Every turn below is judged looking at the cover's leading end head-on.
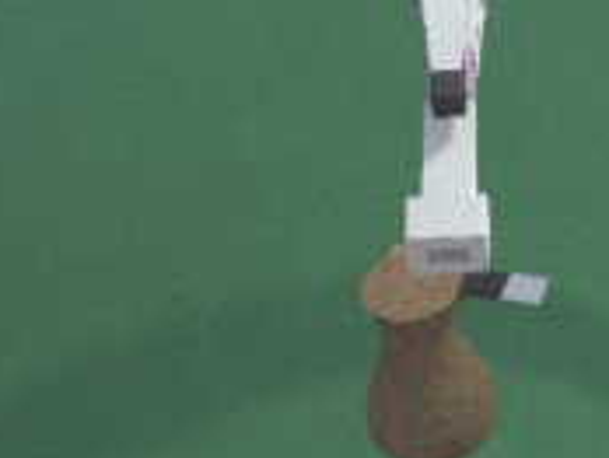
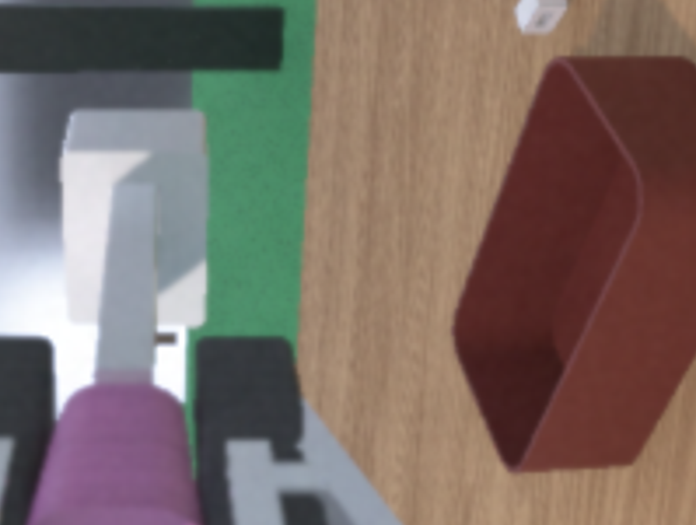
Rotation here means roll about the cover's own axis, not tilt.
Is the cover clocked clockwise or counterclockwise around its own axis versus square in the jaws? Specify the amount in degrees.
0.0°
